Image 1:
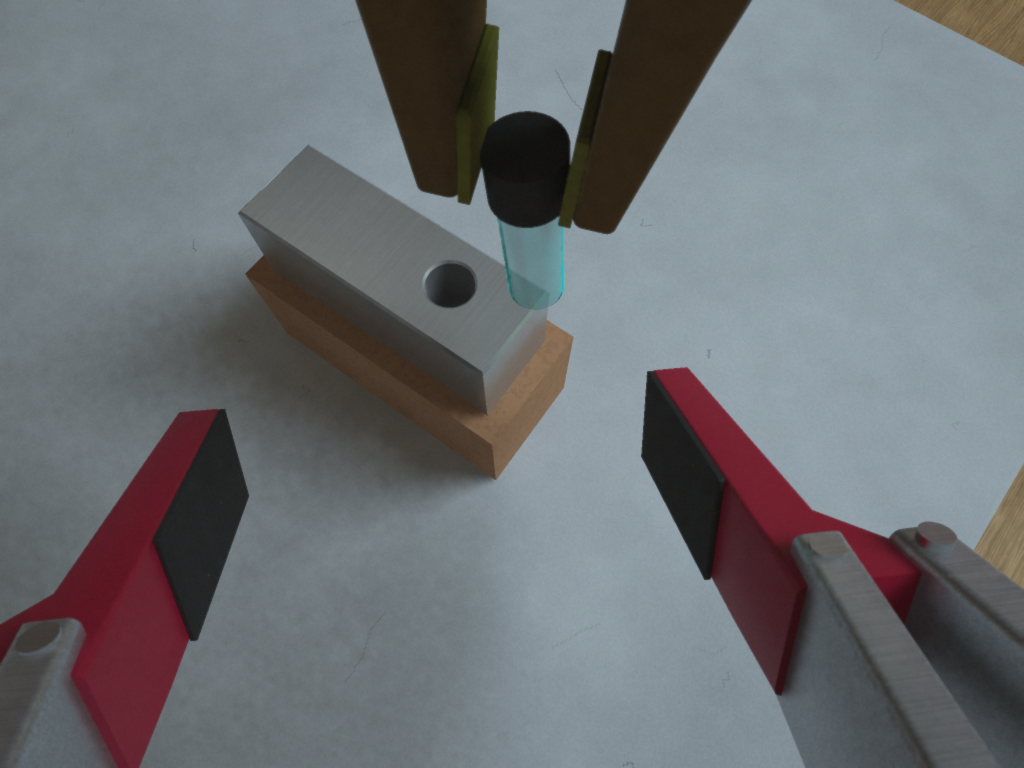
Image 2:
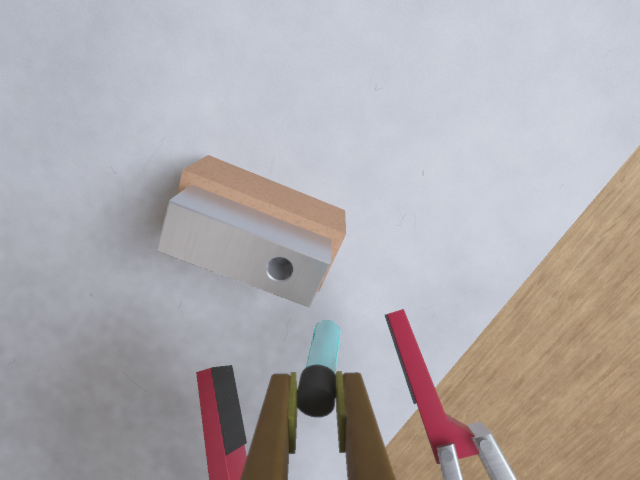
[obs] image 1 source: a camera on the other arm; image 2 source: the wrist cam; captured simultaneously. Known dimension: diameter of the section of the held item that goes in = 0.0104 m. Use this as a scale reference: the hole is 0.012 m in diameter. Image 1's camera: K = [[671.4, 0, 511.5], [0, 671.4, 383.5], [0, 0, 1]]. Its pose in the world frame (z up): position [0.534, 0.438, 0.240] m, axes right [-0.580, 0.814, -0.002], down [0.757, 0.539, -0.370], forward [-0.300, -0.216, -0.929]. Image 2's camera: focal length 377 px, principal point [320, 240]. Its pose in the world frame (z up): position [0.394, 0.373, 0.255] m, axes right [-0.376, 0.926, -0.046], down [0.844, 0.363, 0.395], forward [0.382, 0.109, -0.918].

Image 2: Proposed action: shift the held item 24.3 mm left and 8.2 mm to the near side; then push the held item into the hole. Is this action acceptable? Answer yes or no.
No. Tilt the held item's back end 4° right, pivoting on its tip. Then make that move, and push it straight in.
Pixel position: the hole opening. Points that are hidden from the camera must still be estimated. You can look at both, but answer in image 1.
[449, 283]
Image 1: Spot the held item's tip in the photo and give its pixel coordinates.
[536, 287]
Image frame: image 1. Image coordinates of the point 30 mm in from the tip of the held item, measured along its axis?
[527, 181]
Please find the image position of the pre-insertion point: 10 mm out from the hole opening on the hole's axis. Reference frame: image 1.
[445, 260]
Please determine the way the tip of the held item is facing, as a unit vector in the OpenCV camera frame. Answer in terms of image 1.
[0.08, 0.39, 0.92]
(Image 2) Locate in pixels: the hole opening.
[279, 269]
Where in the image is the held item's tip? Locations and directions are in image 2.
[327, 329]
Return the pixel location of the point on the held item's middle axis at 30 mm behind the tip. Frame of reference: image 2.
[317, 385]
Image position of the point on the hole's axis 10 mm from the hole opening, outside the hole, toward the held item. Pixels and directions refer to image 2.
[276, 280]
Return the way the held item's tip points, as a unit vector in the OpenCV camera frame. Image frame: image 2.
[0.12, -0.39, 0.91]
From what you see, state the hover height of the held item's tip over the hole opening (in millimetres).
27.7 mm
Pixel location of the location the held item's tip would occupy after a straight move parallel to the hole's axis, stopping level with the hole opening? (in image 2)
[329, 293]
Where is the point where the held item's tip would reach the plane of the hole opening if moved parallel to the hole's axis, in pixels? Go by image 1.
[532, 349]
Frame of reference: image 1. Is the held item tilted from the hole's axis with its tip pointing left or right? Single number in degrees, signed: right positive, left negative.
4
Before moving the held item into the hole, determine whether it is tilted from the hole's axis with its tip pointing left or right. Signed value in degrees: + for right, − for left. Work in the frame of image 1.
4
